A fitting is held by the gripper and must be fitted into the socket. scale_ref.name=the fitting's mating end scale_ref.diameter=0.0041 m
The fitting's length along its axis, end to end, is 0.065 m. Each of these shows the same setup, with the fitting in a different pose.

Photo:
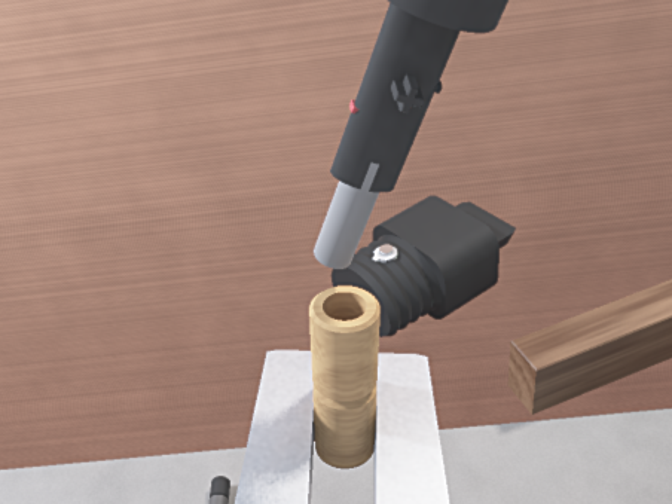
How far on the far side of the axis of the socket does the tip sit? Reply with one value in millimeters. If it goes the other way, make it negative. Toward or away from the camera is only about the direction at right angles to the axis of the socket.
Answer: 3.7

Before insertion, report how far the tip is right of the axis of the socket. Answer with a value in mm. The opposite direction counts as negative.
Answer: -1.3

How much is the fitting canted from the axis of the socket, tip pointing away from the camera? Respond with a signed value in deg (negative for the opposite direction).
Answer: -2.0

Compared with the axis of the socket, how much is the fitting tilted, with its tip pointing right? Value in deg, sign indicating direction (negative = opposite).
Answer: -18.5
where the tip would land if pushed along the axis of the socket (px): [332, 283]

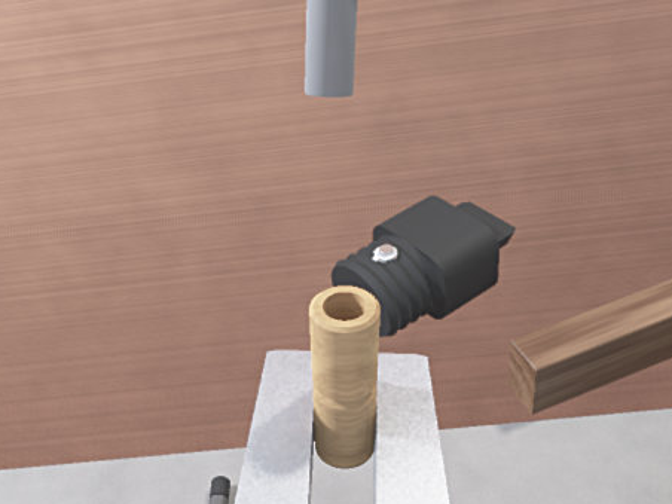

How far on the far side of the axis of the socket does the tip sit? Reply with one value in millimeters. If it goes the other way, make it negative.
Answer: -0.5

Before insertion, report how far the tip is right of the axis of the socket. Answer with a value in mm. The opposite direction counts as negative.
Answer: -1.3

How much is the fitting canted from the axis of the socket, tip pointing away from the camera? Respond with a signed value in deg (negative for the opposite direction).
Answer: -20.1

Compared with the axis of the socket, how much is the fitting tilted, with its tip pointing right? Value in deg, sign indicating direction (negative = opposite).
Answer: -2.7
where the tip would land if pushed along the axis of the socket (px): [332, 309]

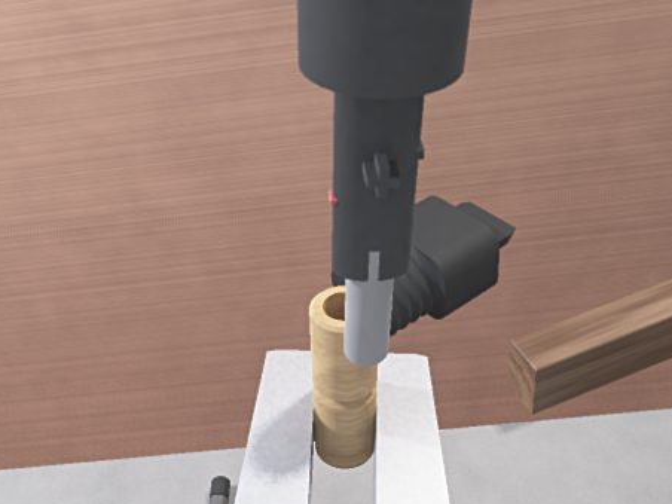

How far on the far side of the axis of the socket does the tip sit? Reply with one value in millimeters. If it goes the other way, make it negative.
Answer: -10.1

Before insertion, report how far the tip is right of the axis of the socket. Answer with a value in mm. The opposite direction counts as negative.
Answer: 2.1

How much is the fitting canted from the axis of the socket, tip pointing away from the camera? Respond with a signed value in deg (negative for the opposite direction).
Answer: -1.6

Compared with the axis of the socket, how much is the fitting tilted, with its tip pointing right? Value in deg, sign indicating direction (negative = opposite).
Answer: -1.3
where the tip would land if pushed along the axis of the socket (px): [365, 375]
